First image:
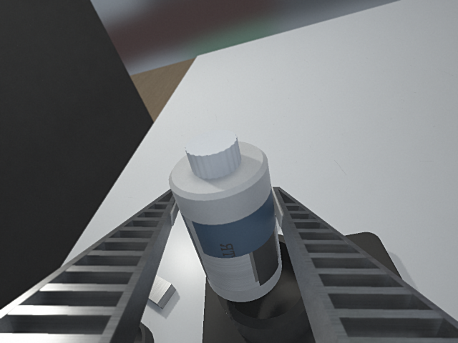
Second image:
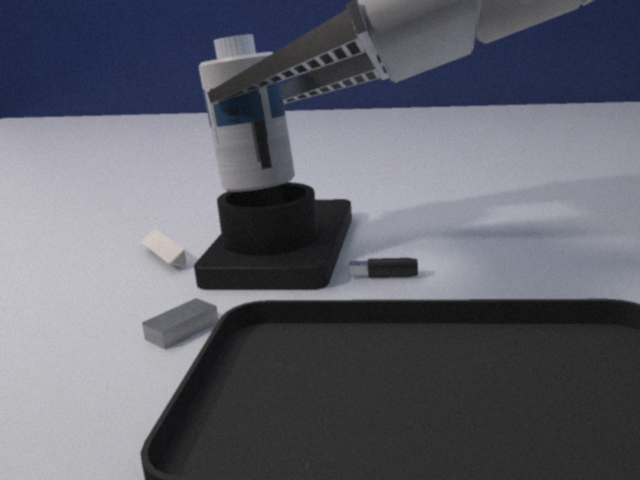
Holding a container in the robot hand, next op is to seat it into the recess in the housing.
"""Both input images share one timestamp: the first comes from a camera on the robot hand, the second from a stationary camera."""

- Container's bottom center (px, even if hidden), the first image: (243, 266)
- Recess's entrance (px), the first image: (263, 274)
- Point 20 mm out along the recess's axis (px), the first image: (256, 257)
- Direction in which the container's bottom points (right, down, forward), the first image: [0.20, 0.82, 0.54]
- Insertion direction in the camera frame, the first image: [0.28, 0.75, 0.60]
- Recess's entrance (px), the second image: (265, 195)
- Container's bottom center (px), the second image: (259, 183)
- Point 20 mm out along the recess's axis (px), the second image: (262, 165)
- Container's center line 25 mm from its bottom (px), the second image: (252, 145)
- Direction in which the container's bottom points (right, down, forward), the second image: [0.15, 0.96, 0.25]
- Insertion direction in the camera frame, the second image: [0.07, 0.94, 0.34]
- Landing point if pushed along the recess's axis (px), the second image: (260, 199)
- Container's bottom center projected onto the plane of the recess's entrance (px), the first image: (247, 275)
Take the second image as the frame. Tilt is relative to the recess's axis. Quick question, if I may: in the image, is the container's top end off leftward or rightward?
It is off 3.7° leftward.
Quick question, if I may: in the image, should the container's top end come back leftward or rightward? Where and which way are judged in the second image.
It should come back 3.7° rightward.
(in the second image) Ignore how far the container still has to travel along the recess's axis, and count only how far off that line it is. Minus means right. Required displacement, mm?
-4 mm
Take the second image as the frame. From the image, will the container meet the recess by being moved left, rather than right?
No
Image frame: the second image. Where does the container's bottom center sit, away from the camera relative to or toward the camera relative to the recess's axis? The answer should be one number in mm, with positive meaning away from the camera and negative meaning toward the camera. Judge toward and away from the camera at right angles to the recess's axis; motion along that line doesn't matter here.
-10
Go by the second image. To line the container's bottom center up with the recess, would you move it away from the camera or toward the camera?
Away
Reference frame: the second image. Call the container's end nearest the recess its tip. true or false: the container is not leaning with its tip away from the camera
true
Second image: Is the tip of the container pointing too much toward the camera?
Yes
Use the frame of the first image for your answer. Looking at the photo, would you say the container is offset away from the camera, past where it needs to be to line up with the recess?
Yes
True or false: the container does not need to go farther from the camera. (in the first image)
True
